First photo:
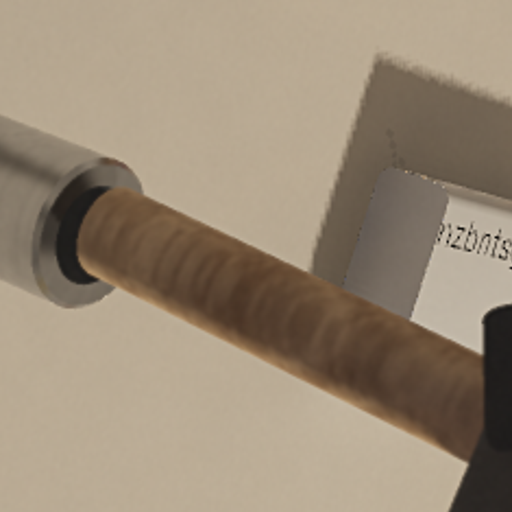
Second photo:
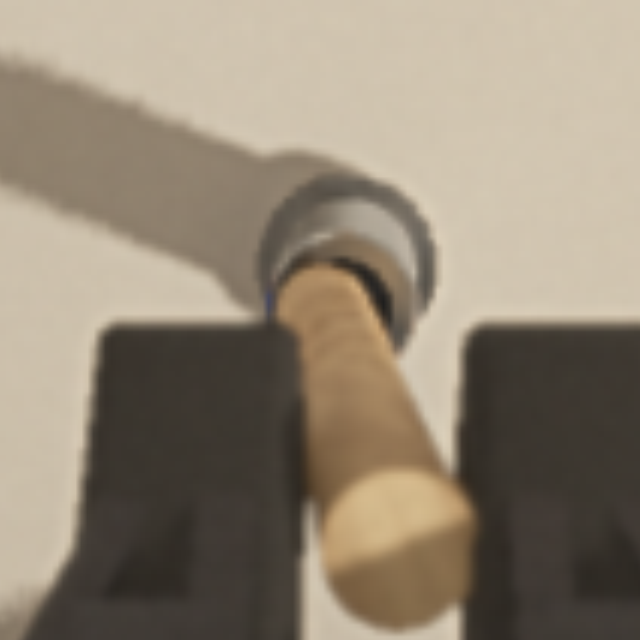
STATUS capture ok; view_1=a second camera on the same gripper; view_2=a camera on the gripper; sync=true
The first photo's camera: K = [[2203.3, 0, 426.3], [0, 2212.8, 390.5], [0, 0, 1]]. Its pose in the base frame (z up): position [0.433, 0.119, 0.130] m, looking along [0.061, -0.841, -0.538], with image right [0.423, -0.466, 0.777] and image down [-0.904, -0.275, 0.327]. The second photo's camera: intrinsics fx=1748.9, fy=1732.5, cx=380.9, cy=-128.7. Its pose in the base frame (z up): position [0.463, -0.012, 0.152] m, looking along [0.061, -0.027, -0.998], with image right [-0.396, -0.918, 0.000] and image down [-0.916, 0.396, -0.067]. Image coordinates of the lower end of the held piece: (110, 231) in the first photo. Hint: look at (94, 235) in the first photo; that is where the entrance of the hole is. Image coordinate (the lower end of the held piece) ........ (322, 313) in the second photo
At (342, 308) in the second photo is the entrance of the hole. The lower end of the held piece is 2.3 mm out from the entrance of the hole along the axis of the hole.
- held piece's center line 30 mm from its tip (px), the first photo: (450, 396)
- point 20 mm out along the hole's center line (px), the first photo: (302, 322)
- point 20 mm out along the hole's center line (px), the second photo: (335, 368)
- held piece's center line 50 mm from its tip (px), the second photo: (393, 532)
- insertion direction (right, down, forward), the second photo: [0.00, 0.07, 1.00]
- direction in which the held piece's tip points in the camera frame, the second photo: [-0.09, 0.06, 0.99]
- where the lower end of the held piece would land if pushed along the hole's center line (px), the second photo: (323, 307)
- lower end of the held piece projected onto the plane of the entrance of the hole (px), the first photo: (87, 221)
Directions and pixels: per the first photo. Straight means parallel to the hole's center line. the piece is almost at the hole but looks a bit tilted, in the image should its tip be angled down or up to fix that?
its tip should be angled down.
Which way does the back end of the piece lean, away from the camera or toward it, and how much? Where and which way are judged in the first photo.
Away from the camera, 5 degrees.
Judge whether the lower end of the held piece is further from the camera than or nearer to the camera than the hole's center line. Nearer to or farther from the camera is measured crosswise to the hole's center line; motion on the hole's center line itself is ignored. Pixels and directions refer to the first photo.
nearer
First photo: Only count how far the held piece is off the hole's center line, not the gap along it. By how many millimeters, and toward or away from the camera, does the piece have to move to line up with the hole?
1 mm away from the camera.
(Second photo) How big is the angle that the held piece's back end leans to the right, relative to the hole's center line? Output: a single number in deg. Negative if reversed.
5
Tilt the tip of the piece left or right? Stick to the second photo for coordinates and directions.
Right
